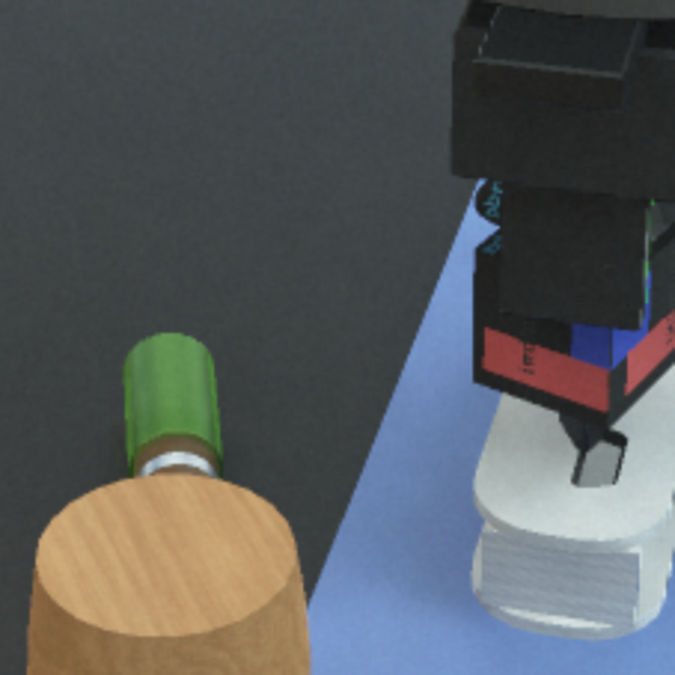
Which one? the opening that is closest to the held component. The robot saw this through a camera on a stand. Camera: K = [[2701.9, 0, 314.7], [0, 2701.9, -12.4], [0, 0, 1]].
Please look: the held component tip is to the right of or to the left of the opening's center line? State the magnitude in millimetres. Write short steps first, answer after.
Lower end at (591, 441), opening at (600, 457)
Gap along the axis ≈ 0.6 mm
Pushed straight in, it lands at (591, 444)
Its miss has a component of 9.8 px left
Scale that way ≈ 6.01 px/mm
Offset = 9.8 / 6.01 = 1.6 mm
Answer: Left, 1.6 mm
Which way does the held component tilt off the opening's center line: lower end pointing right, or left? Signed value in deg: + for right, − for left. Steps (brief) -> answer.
Lower end at (591, 441)
20 mm back along its center line: (595, 340)
If it were straight, that would be at (596, 341)
The difference has a component of 1.5 px left
At about 6.11 px/mm, that's 1.5 / 6.11 = 0.2 mm
Its top leans asin(0.2 / 20) = 1° that way, so its lower end points right
Answer: 1
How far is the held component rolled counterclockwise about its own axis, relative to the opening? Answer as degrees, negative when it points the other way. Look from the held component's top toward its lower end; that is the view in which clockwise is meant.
-20
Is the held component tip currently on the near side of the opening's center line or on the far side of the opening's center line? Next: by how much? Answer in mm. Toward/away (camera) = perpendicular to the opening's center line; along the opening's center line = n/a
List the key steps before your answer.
Lower end at (591, 441), opening at (600, 457)
Gap along the axis ≈ 0.6 mm
Pushed straight in, it lands at (591, 444)
Its miss has a component of 12.1 px to the far side
Scale that way ≈ 3.52 px/mm
Offset = 12.1 / 3.52 = 3.4 mm
Answer: Far side, 3.4 mm
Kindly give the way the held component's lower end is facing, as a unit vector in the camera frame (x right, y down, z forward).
[0.01, 0.90, 0.43]
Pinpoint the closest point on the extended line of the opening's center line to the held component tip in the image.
(600, 454)
